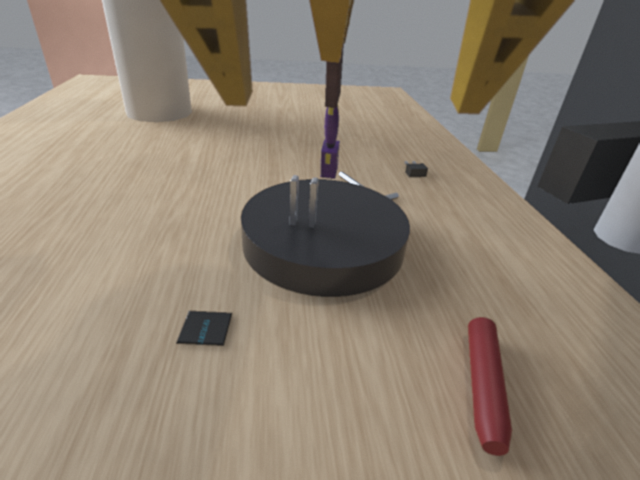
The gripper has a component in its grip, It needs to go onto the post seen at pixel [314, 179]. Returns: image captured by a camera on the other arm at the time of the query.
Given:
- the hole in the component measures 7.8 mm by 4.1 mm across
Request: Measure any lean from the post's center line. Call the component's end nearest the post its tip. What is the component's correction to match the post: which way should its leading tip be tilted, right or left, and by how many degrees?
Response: Left, 1.7 degrees
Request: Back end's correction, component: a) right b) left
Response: a
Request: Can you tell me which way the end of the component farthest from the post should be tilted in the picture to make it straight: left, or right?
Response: Right
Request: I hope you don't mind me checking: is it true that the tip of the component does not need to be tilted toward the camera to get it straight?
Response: No
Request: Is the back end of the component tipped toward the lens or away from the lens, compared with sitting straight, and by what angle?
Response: Toward the lens, 11.2°
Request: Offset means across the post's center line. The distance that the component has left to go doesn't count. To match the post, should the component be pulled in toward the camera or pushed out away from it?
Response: Pulled in
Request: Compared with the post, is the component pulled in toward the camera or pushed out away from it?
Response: Pushed out
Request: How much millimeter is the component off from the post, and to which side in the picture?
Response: 8 mm to the right
